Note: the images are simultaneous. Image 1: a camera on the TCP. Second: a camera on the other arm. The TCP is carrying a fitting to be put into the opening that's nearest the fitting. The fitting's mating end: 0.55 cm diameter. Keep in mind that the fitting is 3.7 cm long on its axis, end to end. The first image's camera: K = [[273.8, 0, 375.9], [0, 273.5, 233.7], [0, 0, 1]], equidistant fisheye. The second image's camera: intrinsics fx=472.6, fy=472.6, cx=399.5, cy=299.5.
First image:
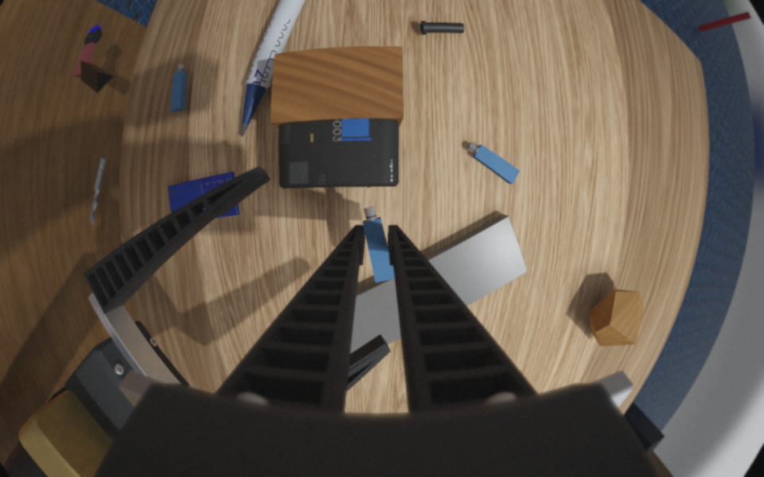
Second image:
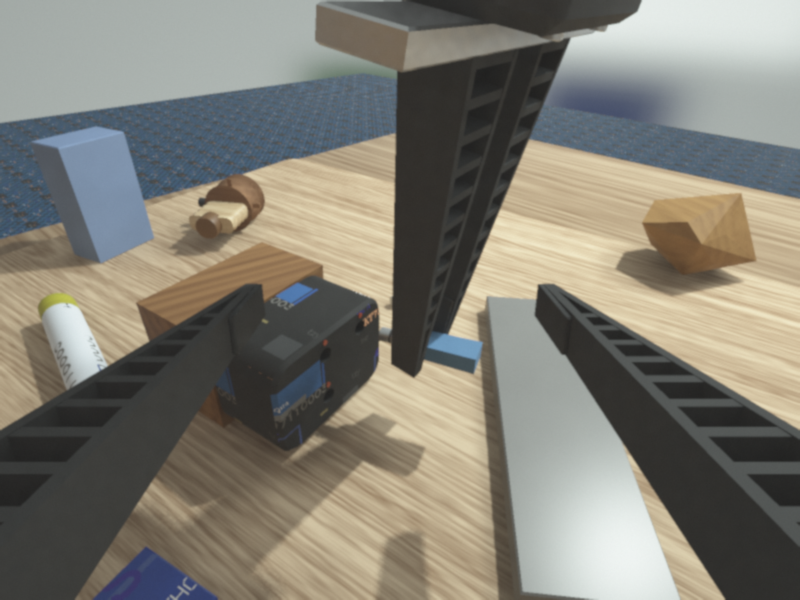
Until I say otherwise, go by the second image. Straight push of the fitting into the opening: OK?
No. Swing the fitting's rear end 9° toward the bottom of the picture and 9° to the near side, pivoting on its tip. Move the fitting 1 mm toward the bottom of the picture and 1 mm to the far side. Then guide it straight in.
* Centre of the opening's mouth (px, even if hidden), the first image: (369,186)
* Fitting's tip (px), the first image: (368,207)
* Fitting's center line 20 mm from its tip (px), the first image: (378,246)
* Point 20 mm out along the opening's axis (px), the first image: (369,226)
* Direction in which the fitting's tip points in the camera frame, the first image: [-0.22, -0.96, -0.20]
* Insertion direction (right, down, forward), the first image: [0.00, -0.98, -0.21]
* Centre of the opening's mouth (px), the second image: (359,327)
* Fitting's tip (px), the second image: (381,333)
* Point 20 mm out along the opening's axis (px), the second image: (403,346)
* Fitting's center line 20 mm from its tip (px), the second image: (432,346)
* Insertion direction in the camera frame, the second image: [-0.83, -0.32, 0.45]
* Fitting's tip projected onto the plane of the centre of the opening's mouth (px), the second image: (359,324)
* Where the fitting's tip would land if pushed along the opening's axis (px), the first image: (368,186)
